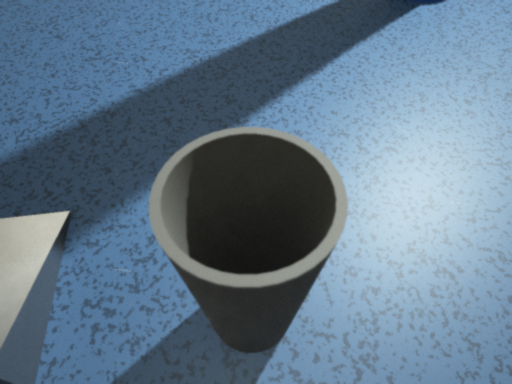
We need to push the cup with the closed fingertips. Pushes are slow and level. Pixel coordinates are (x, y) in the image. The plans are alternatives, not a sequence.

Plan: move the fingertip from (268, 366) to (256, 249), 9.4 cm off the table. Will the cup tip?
Yes

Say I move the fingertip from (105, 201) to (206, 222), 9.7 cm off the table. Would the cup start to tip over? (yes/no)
yes
